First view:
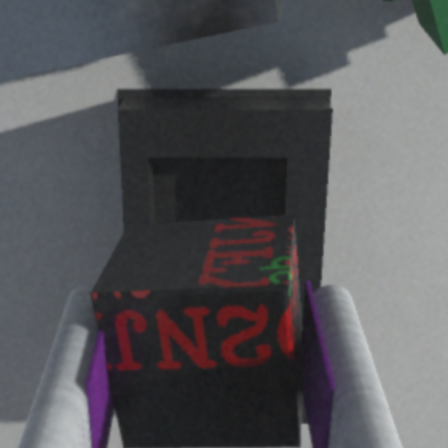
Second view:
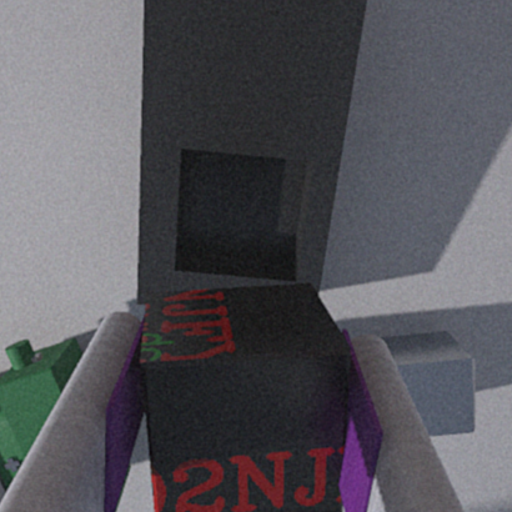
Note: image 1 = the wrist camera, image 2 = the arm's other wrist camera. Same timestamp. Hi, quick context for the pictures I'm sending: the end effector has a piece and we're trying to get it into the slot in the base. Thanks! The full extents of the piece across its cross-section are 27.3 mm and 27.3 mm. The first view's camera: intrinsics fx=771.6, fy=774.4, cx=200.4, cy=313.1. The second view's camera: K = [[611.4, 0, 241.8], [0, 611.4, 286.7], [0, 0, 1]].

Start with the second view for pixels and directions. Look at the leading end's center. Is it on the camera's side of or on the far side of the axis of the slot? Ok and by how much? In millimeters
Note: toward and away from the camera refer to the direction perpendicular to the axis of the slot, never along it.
Far side, 6.6 mm

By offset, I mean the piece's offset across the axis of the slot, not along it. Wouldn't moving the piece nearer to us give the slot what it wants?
Yes

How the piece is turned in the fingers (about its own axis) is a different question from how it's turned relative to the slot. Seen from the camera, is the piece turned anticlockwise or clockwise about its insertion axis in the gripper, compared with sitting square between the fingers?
Anticlockwise

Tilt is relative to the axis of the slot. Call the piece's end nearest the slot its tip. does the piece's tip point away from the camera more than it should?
yes

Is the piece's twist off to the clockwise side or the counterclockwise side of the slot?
counterclockwise

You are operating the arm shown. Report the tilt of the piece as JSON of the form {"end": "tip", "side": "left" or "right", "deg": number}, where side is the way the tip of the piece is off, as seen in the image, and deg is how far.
{"end": "tip", "side": "left", "deg": 7}

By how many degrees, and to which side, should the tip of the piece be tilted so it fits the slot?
7° to the right
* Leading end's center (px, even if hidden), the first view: (219, 293)
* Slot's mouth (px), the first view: (217, 224)
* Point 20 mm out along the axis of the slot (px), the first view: (217, 253)
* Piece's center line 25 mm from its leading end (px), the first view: (199, 374)
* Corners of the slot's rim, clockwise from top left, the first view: (147, 157), (287, 157), (281, 287), (152, 286)
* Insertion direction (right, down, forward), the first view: [0.01, -0.42, 0.91]
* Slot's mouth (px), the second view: (241, 218)
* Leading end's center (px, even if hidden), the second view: (231, 359)
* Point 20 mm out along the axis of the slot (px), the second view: (239, 247)
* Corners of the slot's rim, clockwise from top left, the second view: (180, 148), (314, 161), (296, 282), (174, 270)
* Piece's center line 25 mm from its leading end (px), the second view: (249, 445)
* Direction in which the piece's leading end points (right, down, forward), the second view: [-0.11, -0.36, 0.93]
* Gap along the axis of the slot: 56.8 mm
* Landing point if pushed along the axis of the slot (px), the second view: (239, 242)
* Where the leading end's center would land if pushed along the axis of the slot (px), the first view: (217, 198)
